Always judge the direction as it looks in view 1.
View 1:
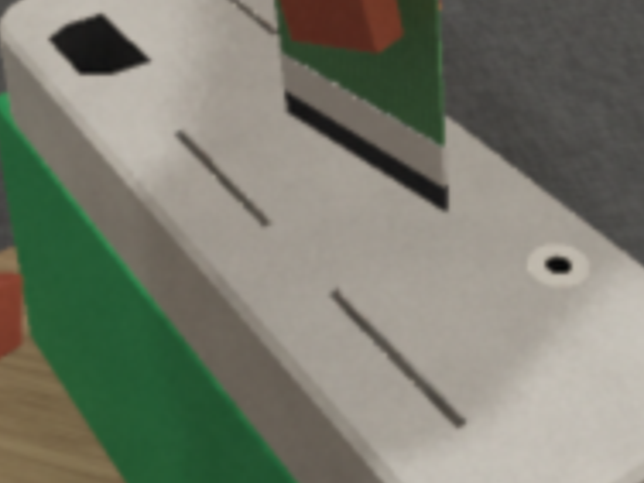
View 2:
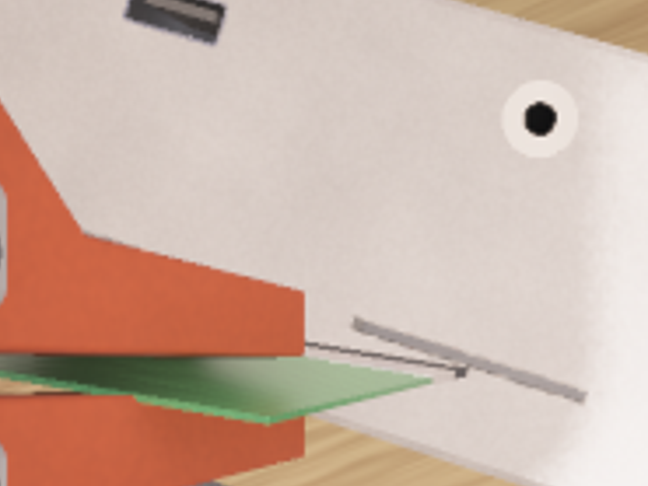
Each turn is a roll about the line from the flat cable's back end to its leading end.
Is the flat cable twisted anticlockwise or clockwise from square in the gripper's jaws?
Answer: clockwise
